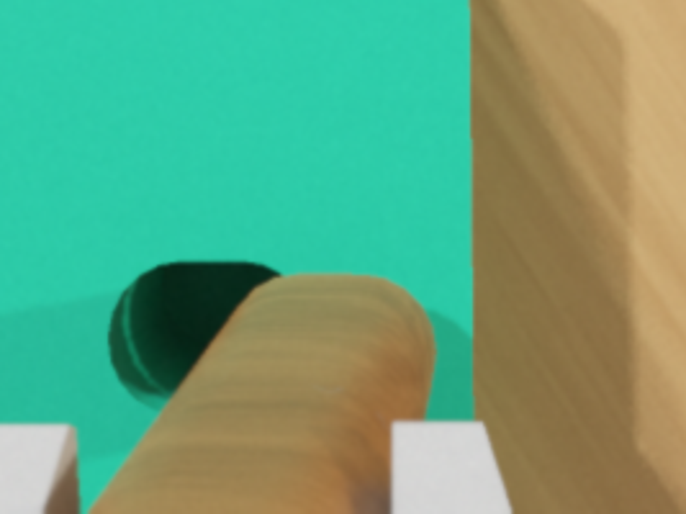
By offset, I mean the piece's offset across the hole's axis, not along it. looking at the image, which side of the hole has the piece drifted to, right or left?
right
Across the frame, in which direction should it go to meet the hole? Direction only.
left
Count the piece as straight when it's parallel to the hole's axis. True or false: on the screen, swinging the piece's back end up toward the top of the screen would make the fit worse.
False
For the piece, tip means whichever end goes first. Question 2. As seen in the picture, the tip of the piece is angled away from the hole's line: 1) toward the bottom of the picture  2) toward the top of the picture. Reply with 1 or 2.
2
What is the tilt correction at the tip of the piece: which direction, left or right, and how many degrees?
Left, 4°
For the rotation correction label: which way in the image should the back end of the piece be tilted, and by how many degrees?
Right, 4°
